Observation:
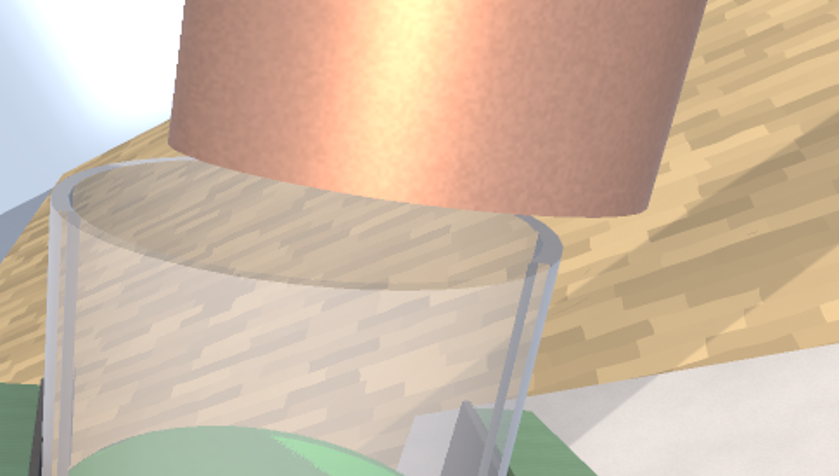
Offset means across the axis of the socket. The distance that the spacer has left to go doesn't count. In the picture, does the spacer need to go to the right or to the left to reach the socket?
It needs to go to the left.
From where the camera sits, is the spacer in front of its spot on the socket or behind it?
in front
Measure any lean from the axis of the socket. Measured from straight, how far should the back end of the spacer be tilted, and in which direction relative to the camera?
4°, toward the camera
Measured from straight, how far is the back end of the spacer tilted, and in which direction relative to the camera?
4°, away from the camera
